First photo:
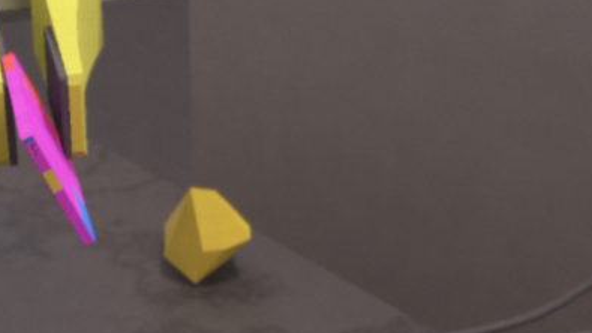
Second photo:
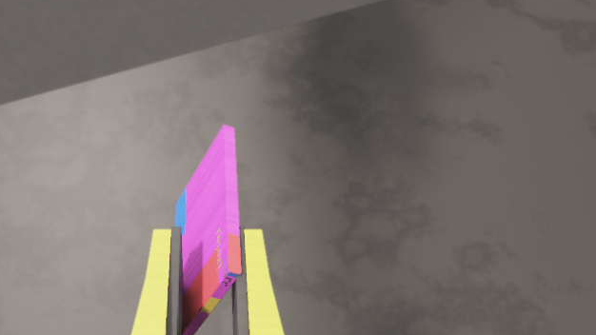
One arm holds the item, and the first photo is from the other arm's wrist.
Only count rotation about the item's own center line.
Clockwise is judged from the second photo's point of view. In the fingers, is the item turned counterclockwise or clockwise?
clockwise
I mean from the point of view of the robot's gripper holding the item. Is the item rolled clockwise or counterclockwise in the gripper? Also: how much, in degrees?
clockwise, 23 degrees
